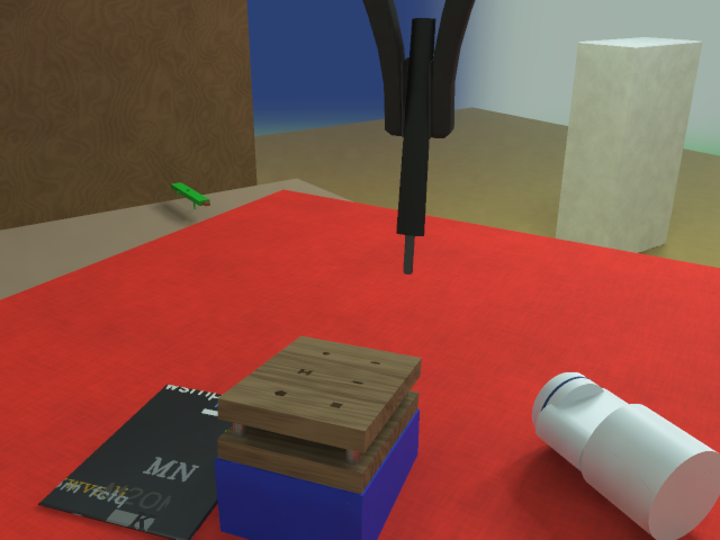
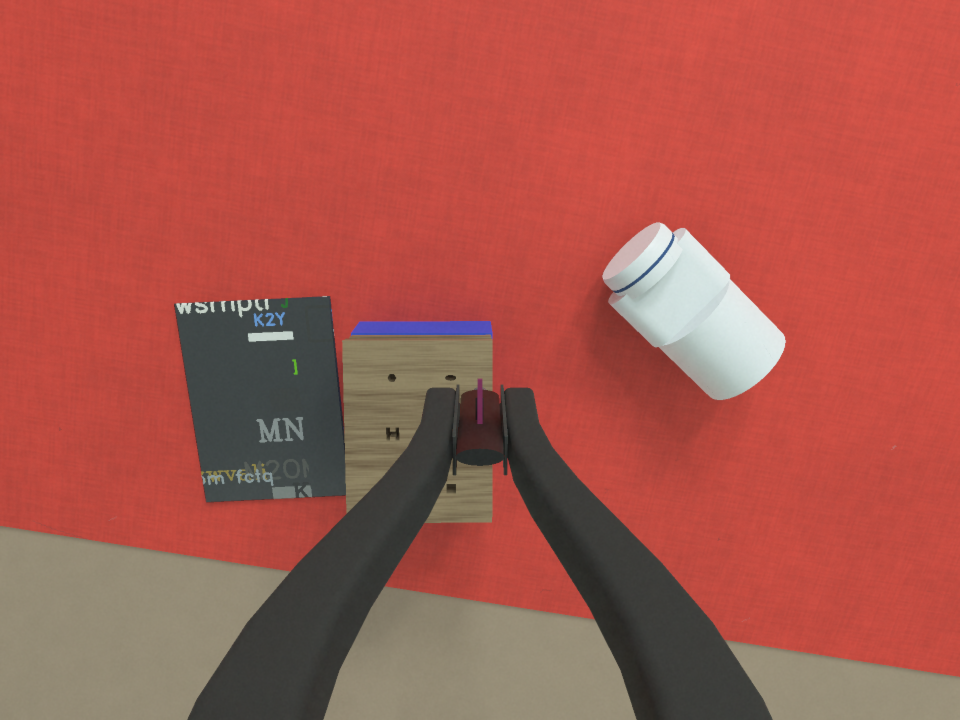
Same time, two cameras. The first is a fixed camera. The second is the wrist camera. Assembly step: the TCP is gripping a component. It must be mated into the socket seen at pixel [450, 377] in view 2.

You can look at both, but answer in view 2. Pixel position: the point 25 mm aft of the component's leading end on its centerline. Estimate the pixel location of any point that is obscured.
[480, 401]
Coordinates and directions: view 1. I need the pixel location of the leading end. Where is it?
[407, 274]
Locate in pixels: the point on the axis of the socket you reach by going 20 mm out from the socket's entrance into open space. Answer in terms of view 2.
[449, 387]
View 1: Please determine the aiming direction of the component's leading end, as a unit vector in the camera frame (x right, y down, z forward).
[-0.05, 0.97, 0.23]
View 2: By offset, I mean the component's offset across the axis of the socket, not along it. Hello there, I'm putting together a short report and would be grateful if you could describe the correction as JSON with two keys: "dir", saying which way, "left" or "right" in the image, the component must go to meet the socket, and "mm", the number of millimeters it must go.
{"dir": "left", "mm": 9.6}
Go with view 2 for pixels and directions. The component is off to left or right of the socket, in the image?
Right
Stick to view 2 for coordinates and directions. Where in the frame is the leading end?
[480, 389]
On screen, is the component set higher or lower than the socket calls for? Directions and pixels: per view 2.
higher
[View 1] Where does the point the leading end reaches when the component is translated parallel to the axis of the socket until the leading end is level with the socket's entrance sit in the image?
[401, 365]
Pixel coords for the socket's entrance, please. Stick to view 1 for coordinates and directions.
[375, 362]
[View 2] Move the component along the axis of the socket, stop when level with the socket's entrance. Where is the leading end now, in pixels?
[478, 372]
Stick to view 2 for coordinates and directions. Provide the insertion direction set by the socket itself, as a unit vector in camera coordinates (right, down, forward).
[-0.02, -0.13, 0.99]
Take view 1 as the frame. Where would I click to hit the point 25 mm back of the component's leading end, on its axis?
[412, 206]
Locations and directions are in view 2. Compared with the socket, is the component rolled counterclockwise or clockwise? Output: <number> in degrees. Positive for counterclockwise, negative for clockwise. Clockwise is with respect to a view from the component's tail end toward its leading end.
0
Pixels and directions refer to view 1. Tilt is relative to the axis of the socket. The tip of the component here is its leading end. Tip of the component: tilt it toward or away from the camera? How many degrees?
Away, 2°
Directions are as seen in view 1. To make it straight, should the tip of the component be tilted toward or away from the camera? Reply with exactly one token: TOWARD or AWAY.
AWAY
